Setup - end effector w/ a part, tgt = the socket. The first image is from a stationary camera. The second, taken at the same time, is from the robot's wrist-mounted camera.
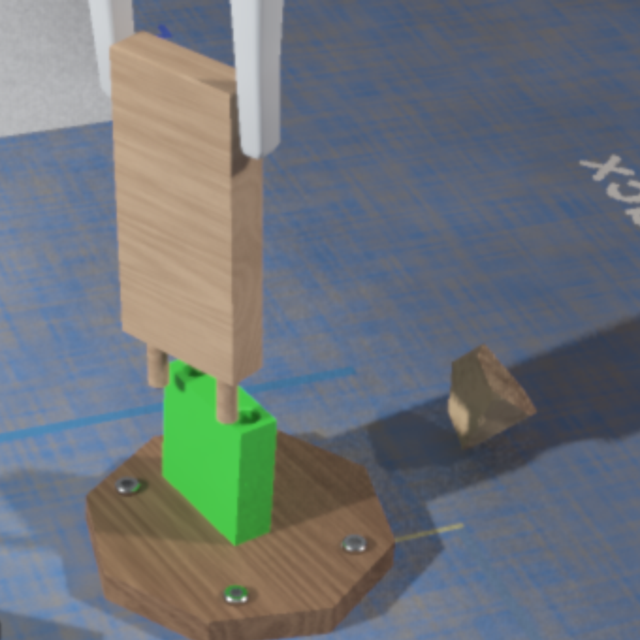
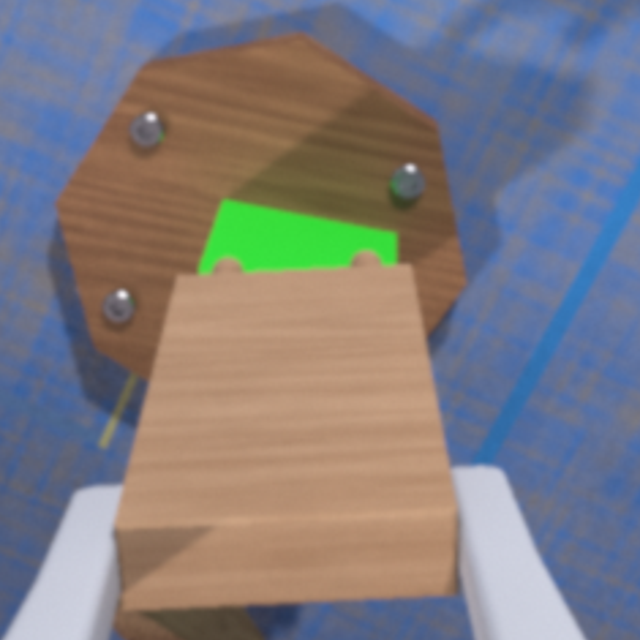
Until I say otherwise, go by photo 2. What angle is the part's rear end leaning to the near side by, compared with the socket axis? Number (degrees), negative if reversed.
1

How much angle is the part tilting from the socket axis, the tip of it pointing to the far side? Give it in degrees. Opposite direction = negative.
1

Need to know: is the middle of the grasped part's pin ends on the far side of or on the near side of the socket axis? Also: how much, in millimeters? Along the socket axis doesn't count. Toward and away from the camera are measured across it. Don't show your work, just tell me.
7.1 mm to the near side

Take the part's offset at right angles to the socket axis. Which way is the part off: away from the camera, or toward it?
toward

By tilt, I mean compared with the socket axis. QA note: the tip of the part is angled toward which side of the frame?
Left

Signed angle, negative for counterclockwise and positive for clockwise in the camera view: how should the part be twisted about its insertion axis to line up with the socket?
14°

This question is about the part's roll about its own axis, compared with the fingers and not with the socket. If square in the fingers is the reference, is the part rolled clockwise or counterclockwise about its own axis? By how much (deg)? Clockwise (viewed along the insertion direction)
0°

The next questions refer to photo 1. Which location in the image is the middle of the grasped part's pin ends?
[192, 402]

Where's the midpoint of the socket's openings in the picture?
[220, 391]

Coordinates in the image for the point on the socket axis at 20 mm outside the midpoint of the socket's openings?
[223, 309]

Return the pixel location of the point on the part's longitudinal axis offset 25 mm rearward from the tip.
[190, 295]

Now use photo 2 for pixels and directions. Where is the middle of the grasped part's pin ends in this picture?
[296, 267]

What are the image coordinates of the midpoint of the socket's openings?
[292, 314]

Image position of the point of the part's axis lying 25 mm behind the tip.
[294, 339]

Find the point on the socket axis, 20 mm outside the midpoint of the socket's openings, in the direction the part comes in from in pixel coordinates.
[282, 376]

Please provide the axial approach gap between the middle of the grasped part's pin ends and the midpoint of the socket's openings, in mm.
0.7

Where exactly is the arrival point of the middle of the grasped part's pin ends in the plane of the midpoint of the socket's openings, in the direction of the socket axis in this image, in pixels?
[297, 265]

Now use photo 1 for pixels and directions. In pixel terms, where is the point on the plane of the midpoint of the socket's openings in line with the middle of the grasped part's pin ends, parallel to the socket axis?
[192, 404]
